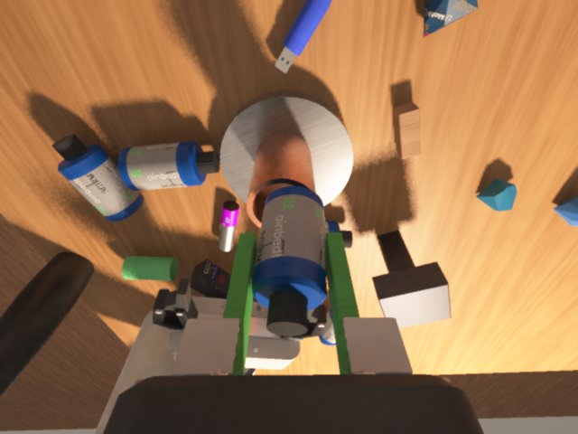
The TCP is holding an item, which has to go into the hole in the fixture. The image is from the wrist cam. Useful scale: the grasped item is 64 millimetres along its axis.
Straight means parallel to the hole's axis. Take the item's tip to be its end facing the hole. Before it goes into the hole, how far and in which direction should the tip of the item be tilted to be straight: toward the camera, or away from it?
9° away from the camera
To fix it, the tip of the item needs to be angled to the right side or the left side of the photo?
It needs to be angled to the left side.
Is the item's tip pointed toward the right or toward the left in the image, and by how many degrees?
Toward the right, 3°
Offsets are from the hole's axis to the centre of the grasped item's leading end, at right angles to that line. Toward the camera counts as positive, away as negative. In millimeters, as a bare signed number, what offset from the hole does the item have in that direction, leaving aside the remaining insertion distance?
5
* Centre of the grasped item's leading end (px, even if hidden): [294, 205]
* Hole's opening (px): [282, 208]
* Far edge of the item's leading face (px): [294, 221]
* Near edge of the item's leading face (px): [294, 186]
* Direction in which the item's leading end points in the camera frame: [0.06, -0.75, 0.66]
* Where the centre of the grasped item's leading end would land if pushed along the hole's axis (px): [294, 200]
